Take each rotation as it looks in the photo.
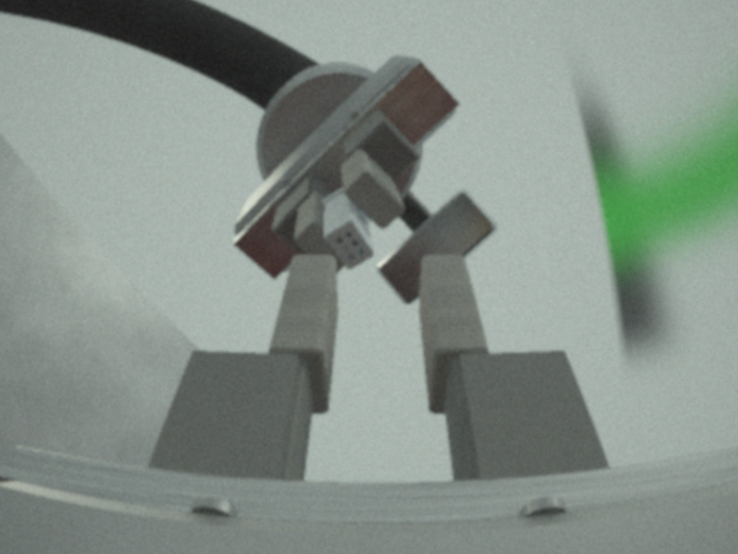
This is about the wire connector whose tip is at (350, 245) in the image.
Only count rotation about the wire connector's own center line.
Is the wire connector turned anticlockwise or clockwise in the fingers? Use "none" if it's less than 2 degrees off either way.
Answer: Clockwise

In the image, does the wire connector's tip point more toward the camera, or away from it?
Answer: Toward
